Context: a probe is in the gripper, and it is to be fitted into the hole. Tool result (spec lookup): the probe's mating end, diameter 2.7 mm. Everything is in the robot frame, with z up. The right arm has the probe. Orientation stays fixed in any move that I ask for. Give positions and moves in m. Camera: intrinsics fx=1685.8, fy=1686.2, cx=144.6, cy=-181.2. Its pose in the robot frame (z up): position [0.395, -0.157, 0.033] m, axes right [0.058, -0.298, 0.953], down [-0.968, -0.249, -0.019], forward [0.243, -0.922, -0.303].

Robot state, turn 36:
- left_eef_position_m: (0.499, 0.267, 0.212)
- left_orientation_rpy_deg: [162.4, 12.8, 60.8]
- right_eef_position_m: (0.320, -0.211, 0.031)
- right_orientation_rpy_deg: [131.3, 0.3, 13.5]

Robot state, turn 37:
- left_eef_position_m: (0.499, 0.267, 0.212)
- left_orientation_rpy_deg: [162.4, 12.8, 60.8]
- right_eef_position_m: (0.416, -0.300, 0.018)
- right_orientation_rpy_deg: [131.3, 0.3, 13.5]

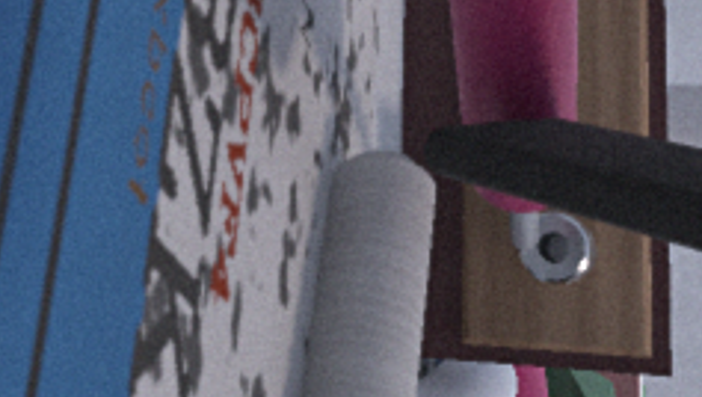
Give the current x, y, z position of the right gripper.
(0.416, -0.300, 0.018)

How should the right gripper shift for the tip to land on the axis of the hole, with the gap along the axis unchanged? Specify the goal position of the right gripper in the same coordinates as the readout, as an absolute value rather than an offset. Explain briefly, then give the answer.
Now at (0.416, -0.300, 0.018)
Move by (0.001, 0.000, 0.003)
x: 0.416 + 0.001 = 0.417
y: -0.300 + 0.000 = -0.300
z: 0.018 + 0.003 = 0.021
Final answer: (0.417, -0.300, 0.021)

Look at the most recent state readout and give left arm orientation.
[162.4, 12.8, 60.8]
